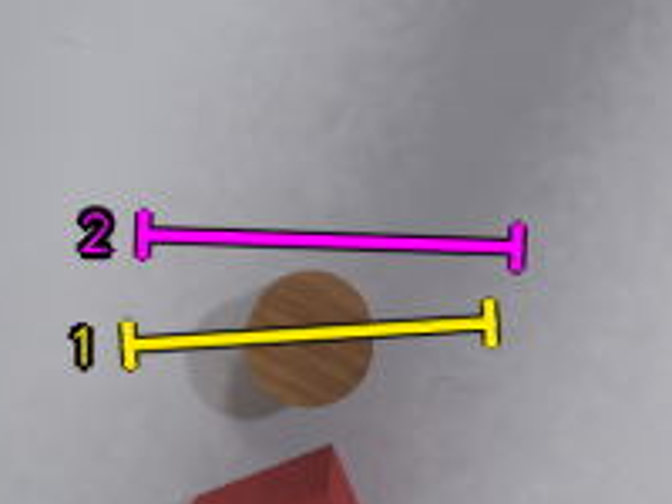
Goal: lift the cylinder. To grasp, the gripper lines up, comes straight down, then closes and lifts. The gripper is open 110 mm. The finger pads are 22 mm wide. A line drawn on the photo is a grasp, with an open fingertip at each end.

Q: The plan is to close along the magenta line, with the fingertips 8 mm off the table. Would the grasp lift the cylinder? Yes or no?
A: No
